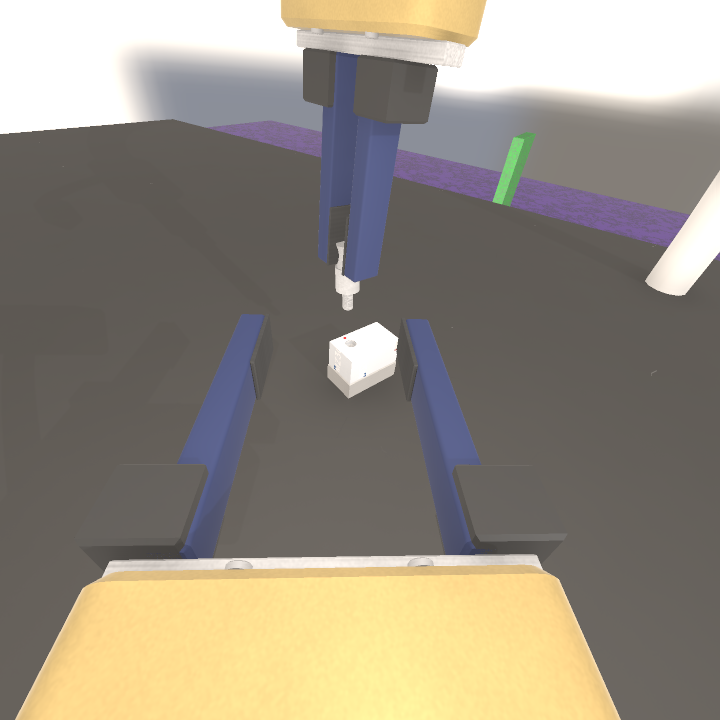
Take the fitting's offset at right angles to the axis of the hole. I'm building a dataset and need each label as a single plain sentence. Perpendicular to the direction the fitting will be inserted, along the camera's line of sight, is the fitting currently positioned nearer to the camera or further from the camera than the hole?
It is positioned further from the camera.
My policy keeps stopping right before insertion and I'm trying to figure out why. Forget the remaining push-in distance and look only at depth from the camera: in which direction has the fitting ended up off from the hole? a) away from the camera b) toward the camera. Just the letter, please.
a
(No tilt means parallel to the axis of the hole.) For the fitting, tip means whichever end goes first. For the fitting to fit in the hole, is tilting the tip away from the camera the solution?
Yes
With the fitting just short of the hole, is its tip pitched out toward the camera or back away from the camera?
Out toward the camera
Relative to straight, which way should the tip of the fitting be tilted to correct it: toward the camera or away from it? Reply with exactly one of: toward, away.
away
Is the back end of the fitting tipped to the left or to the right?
left
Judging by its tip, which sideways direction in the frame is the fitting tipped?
Right
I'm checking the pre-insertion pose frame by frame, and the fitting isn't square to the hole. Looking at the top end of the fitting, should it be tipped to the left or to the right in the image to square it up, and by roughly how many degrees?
To the right, about 4°
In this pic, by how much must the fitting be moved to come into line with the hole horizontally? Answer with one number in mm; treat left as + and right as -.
-3.7 mm
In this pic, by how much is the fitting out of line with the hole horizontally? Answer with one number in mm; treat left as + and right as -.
+3.7 mm
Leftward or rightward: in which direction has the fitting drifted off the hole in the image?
Leftward
